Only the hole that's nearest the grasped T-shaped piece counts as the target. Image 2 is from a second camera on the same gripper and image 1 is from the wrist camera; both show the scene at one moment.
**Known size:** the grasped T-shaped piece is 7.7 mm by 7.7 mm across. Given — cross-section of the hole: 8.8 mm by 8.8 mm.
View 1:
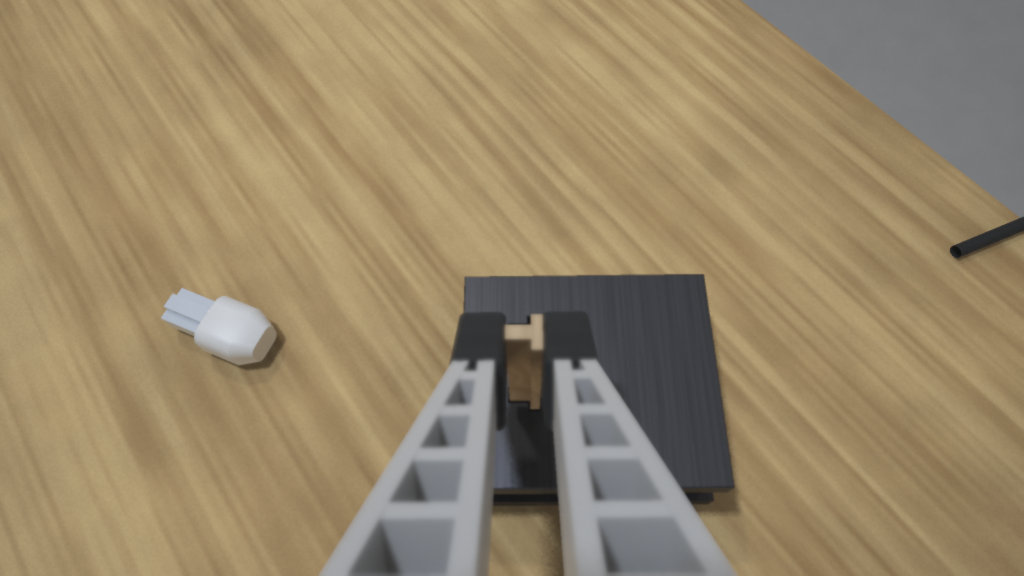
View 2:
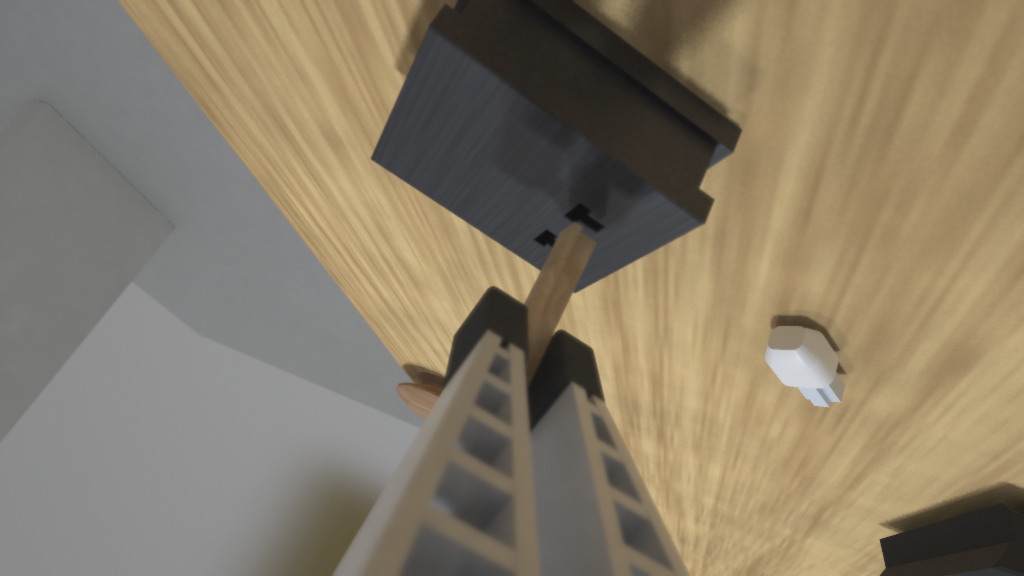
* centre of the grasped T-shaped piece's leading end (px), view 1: (524, 394)
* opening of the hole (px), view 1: (524, 394)
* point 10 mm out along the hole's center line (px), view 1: (524, 383)
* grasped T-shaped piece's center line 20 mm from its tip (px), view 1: (524, 369)
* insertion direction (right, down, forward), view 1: [0.02, 0.44, 0.90]
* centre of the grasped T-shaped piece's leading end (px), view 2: (580, 236)
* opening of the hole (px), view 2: (586, 220)
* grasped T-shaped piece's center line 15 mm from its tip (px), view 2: (555, 286)
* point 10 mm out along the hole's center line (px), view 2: (570, 252)
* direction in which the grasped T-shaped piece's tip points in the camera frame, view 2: [0.42, -0.81, 0.41]
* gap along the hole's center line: 5.7 mm
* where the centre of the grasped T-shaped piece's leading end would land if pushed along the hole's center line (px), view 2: (589, 217)
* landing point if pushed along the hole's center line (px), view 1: (524, 400)
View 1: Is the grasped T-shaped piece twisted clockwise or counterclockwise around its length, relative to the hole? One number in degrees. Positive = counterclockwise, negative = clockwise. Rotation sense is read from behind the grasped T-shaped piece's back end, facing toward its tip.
0
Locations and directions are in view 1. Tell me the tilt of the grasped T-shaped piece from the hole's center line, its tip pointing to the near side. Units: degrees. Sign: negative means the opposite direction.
0
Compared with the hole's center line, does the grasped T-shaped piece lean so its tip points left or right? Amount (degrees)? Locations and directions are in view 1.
0 degrees
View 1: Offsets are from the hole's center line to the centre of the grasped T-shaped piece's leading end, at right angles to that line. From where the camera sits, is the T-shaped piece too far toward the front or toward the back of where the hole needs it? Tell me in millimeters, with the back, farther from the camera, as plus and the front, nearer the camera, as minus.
-1.7 mm
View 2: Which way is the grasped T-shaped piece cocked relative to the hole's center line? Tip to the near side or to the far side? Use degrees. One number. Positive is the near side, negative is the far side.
0
